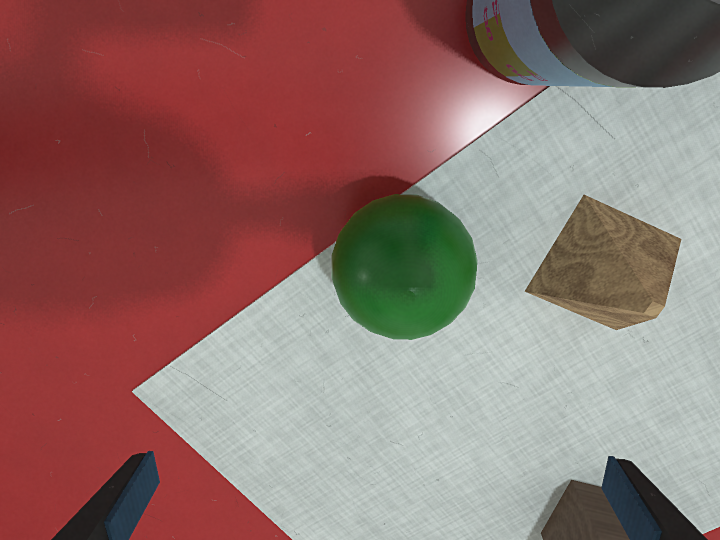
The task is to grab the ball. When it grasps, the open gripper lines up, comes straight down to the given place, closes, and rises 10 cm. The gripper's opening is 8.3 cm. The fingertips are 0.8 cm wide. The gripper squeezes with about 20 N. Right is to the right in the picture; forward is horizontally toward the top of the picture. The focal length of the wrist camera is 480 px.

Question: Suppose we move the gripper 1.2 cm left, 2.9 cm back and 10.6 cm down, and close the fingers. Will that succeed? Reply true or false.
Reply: false
